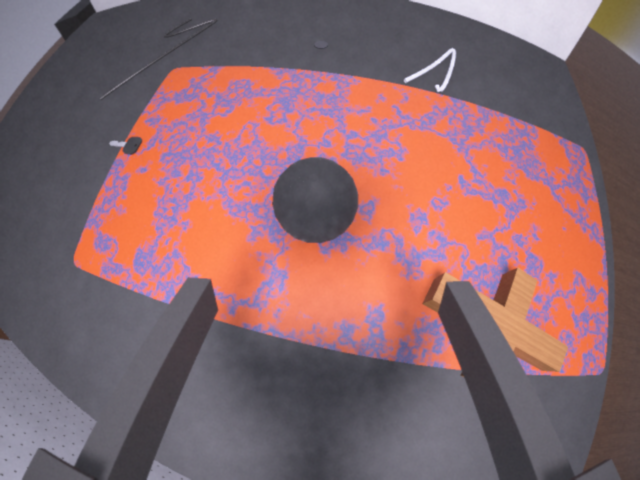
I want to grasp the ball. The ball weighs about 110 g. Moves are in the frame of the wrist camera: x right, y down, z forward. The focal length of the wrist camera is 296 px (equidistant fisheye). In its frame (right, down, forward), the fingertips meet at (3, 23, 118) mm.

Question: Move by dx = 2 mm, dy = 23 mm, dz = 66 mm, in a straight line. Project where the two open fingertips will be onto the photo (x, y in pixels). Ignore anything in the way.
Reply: (254, 309) and (401, 311)

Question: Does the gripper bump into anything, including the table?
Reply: No.

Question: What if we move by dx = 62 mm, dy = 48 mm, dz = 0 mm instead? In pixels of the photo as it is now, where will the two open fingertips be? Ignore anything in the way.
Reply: (359, 397) and (533, 375)

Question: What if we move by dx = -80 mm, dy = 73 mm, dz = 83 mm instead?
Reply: (165, 359) and (279, 372)

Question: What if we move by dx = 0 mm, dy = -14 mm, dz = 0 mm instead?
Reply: (215, 259) and (441, 261)

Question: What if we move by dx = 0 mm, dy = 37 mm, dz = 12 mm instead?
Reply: (229, 361) and (425, 364)
